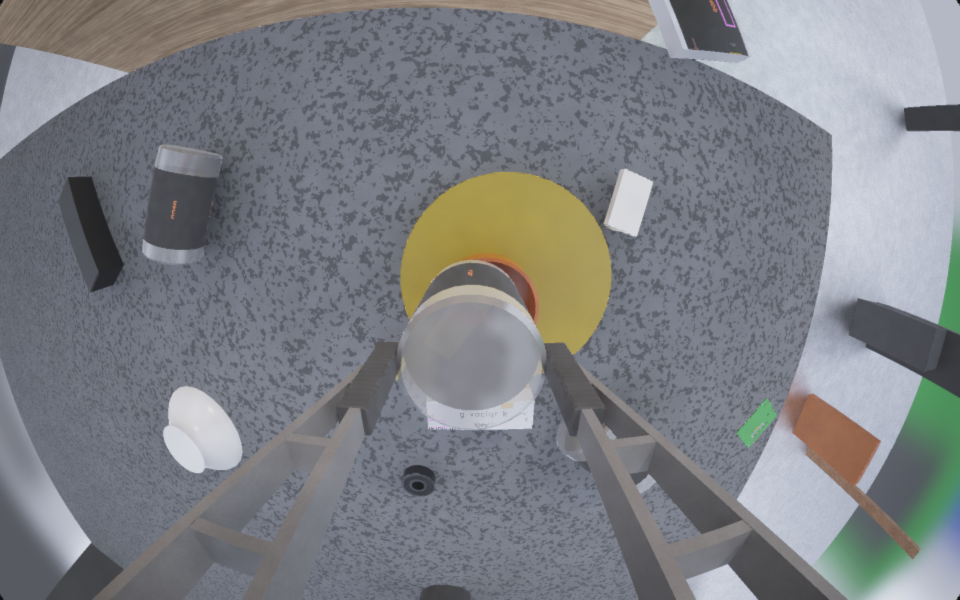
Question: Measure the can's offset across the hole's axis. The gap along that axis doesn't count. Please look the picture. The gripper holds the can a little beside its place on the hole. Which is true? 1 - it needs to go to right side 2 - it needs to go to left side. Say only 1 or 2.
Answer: 1
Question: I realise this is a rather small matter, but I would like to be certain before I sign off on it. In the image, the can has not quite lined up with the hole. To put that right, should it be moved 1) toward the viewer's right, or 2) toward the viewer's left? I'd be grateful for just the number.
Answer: 1
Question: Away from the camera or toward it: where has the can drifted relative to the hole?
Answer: Toward it
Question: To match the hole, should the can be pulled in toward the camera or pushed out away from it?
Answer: Pushed out
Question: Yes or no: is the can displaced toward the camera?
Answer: Yes
